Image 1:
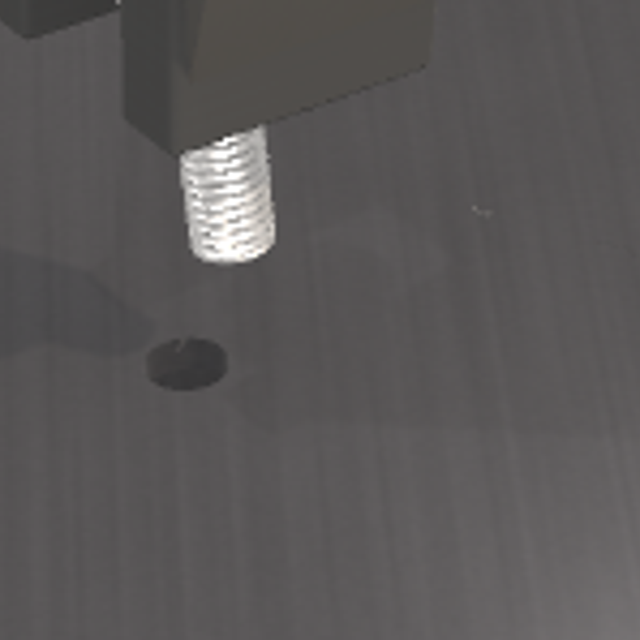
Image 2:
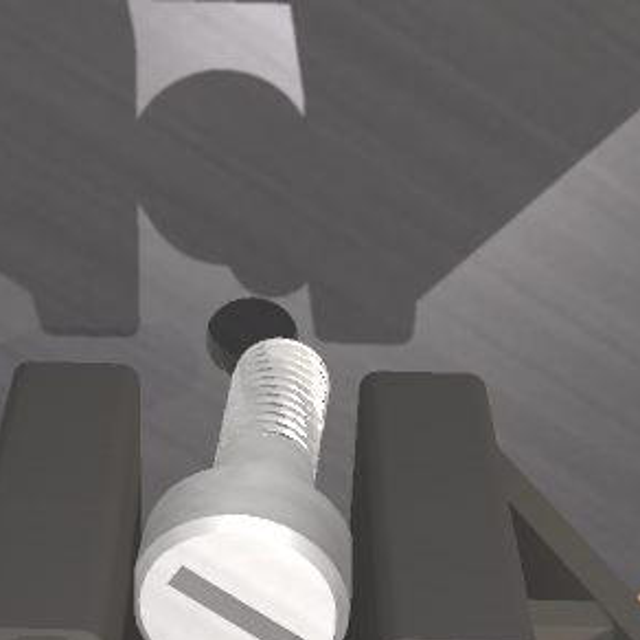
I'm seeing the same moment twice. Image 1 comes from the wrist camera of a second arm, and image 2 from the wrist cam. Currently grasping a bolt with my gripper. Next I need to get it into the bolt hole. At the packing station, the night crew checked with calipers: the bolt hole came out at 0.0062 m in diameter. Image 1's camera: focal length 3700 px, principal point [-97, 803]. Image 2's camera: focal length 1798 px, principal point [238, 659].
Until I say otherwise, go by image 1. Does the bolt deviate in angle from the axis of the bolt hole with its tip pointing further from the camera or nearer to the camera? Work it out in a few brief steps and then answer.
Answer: Tip at [233, 242]
10 mm back along its center line: [218, 114]
If it were straight, that would be at [227, 119]
The difference has a component of 6.7 px further from the camera
At about 8.24 px/mm, that's 6.7 / 8.24 = 0.8 mm
Its tail end leans asin(0.8 / 10) = 5° that way, so its tip points nearer to the camera
Answer: Nearer
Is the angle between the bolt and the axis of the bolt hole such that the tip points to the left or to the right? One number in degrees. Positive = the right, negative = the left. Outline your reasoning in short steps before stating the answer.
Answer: Tip at [233, 242]
10 mm back along its center line: [218, 114]
If it were straight, that would be at [227, 119]
The difference has a component of 8.6 px to the left
At about 14.94 px/mm, that's 8.6 / 14.94 = 0.6 mm
Its tail end leans asin(0.6 / 10) = 3° that way, so its tip points to the right
Answer: 3
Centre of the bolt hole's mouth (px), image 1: [186, 364]
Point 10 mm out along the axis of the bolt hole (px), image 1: [180, 247]
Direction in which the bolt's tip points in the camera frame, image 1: [0.15, 0.77, 0.62]
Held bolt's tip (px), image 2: [282, 378]
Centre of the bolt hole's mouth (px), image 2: [251, 339]
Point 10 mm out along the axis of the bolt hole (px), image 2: [249, 420]
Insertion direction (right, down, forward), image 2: [0.02, -0.64, 0.77]
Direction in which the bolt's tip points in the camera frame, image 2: [0.12, -0.64, 0.76]
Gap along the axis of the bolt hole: 10.1 mm
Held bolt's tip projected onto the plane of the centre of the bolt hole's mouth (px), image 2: [281, 297]
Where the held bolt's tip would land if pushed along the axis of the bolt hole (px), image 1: [238, 360]
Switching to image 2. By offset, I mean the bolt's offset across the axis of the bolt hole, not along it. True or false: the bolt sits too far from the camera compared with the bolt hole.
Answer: False
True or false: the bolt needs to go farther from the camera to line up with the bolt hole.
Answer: True
